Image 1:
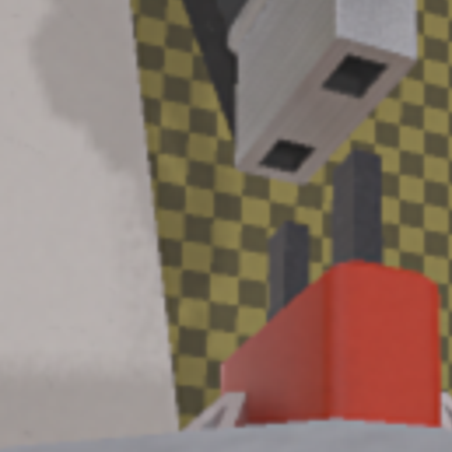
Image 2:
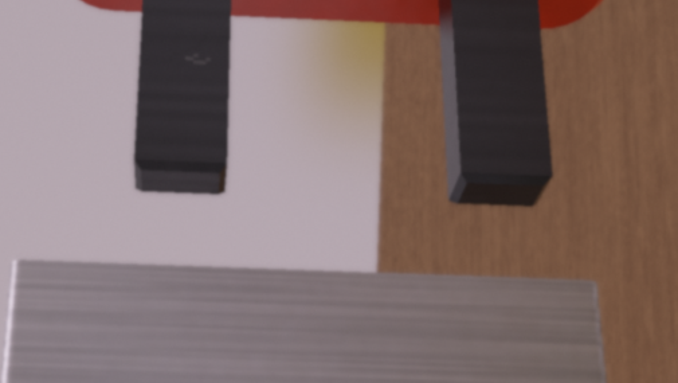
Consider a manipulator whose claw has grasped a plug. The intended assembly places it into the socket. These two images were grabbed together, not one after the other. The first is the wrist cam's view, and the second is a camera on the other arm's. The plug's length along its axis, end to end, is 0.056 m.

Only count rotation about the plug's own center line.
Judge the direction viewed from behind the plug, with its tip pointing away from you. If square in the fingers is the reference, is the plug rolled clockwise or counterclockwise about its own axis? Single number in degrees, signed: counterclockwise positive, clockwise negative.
-25
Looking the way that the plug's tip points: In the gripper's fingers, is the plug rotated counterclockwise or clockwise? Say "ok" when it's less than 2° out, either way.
clockwise
